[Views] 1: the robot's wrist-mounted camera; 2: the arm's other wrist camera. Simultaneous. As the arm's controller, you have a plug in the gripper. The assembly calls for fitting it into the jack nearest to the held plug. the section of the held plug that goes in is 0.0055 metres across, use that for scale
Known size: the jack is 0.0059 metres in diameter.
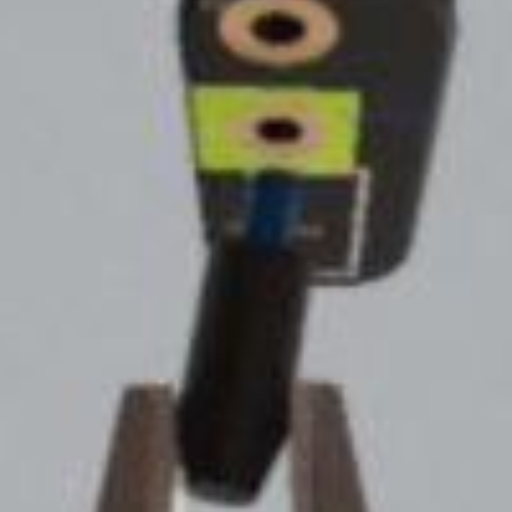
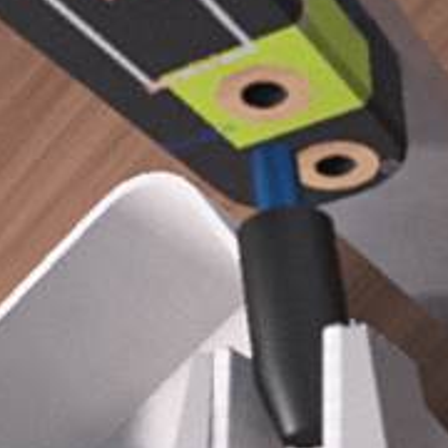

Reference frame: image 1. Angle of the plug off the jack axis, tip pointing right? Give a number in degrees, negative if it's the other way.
5
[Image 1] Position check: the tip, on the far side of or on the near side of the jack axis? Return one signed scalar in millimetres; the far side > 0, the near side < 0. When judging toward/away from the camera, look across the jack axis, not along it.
-2
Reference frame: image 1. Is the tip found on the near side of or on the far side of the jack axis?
Near side
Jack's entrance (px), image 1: (278,130)
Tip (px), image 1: (275,174)
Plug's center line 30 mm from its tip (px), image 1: (230,432)
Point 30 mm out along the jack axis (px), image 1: (262,375)
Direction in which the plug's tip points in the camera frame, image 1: [0.15, -0.94, 0.29]
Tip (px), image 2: (273,152)
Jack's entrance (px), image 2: (264,94)
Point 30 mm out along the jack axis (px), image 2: (275,324)
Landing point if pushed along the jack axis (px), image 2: (271,102)
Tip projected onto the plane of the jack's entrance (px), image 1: (279,121)
